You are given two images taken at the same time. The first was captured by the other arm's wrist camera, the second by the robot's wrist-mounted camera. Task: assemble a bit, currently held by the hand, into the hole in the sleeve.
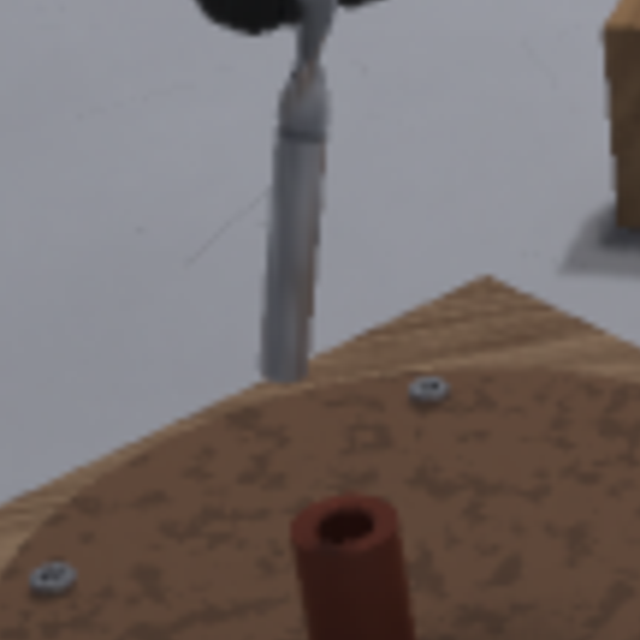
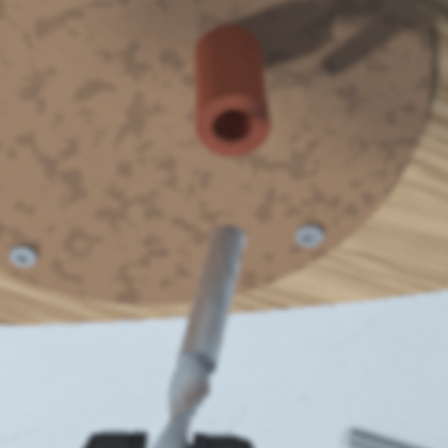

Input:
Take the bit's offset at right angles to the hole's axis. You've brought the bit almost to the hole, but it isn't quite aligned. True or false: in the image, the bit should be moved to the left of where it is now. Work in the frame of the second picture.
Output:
False

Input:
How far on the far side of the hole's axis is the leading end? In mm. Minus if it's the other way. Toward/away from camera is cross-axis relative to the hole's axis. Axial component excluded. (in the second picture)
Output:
+10

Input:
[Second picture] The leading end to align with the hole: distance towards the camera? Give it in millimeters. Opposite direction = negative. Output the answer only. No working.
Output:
+10

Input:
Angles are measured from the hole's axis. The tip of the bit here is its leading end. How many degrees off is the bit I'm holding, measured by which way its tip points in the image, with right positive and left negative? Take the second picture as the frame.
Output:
11°

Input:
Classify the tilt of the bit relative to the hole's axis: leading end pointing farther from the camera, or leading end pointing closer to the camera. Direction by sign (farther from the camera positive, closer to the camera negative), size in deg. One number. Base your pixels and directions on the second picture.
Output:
+7

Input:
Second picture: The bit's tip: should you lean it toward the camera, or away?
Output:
toward
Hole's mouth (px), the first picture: [344, 524]
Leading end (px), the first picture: [282, 375]
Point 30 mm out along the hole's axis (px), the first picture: [302, 275]
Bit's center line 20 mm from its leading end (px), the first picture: [296, 204]
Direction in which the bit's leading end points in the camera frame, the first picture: [-0.19, 0.83, 0.53]
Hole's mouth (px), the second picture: [233, 127]
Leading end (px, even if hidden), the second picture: [229, 236]
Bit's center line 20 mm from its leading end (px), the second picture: [206, 324]
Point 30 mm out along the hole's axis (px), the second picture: [244, 263]
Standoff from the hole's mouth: 14 mm
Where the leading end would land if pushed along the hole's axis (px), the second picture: [225, 178]
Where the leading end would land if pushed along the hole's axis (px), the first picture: [301, 482]

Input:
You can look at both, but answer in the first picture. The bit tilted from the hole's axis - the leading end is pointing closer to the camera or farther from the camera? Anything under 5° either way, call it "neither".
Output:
neither
